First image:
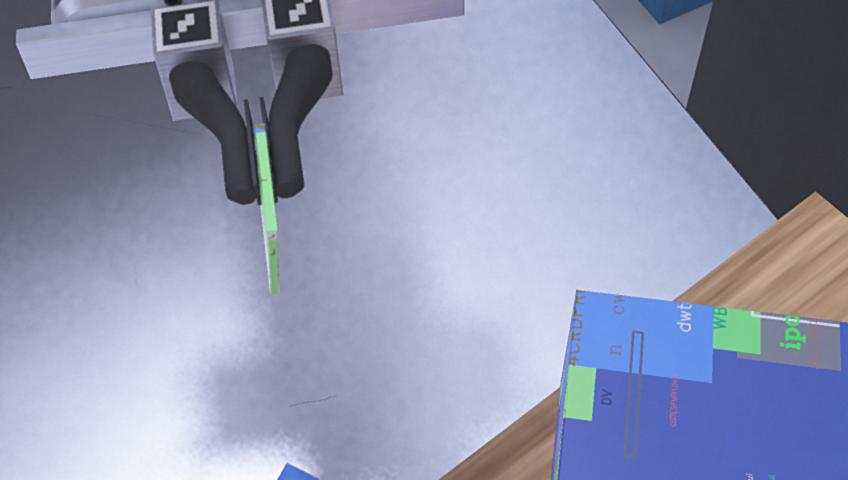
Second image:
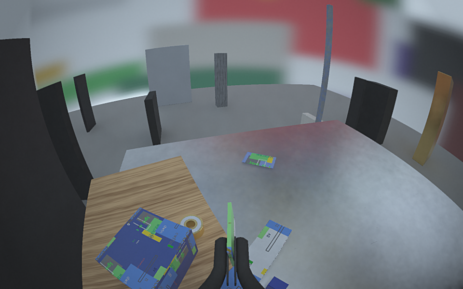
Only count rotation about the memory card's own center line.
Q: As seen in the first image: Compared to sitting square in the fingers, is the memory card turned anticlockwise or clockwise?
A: Clockwise
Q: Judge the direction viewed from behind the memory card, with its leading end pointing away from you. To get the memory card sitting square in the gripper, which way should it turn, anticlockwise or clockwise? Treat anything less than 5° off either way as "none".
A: Clockwise
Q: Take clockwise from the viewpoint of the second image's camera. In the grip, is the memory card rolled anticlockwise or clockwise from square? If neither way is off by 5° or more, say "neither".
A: Anticlockwise
